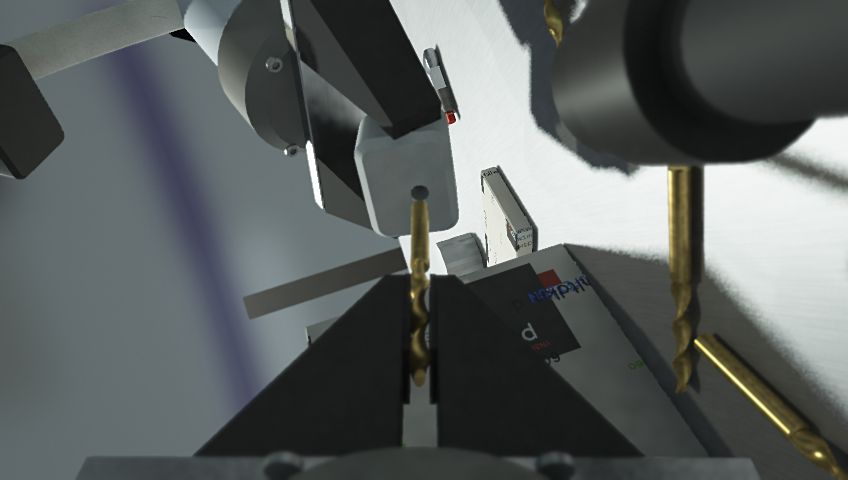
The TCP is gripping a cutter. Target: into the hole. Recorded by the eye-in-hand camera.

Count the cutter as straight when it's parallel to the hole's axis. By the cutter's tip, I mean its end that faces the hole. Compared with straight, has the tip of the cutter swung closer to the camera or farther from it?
farther
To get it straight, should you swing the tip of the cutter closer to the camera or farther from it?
closer
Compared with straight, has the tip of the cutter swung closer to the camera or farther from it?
farther
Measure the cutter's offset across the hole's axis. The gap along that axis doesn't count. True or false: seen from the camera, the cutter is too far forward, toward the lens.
True
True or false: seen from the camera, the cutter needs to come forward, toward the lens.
False
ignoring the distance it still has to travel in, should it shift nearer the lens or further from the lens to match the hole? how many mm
further from the lens, 2.7 mm
